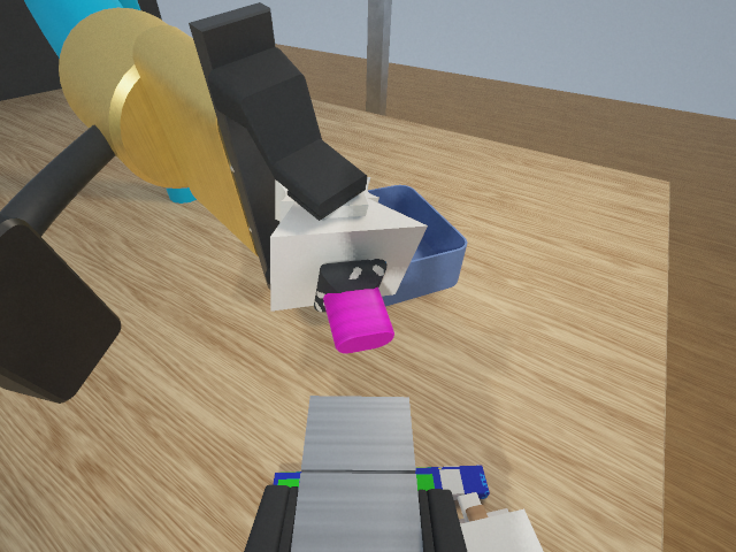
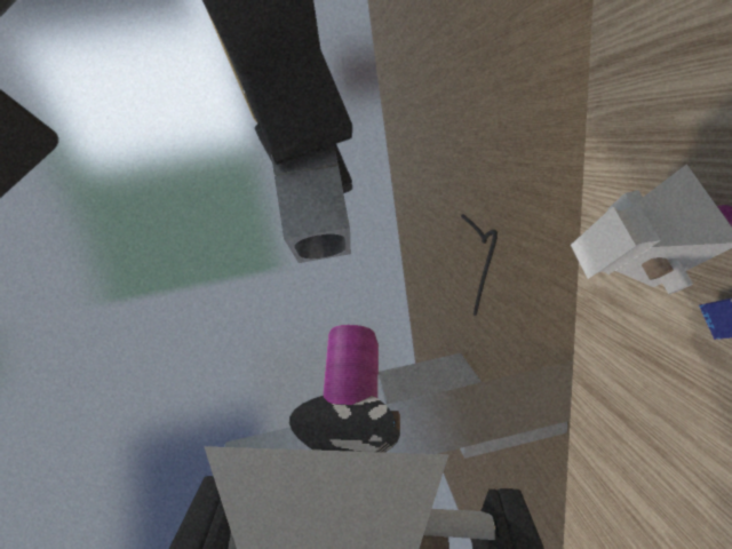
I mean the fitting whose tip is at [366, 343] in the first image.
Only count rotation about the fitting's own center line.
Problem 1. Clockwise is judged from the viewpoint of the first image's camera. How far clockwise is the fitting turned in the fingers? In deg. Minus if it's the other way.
8
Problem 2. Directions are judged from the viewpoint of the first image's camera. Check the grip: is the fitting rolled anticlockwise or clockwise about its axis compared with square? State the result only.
clockwise
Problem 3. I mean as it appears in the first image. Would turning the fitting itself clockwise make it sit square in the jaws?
no
